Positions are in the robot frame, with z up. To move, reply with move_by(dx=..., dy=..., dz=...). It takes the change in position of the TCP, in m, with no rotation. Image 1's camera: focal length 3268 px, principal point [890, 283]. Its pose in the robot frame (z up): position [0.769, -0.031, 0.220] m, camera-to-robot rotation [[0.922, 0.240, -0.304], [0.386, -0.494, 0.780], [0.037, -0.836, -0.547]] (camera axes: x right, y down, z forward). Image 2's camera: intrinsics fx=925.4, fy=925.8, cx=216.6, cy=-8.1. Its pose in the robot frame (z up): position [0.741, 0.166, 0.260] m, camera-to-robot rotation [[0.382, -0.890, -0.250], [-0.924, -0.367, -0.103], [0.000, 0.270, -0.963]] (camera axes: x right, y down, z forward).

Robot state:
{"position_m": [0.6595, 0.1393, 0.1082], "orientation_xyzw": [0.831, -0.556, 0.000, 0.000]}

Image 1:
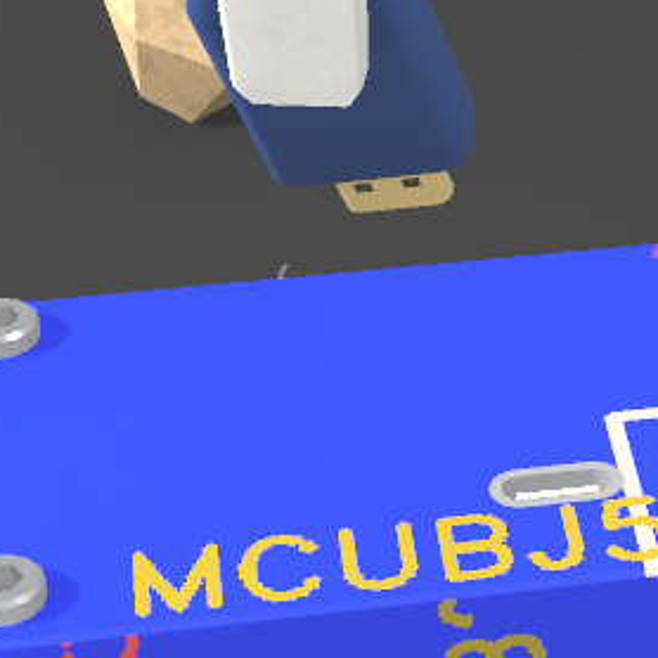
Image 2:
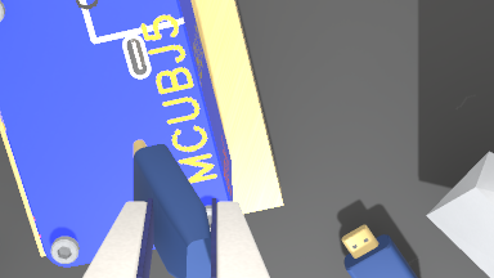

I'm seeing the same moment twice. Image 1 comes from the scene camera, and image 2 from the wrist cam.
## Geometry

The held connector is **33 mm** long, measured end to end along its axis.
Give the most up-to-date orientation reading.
[0.831, -0.556, 0.000, 0.000]

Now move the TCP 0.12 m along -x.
move_by(dx=-0.1200, dy=0.0000, dz=0.0000)
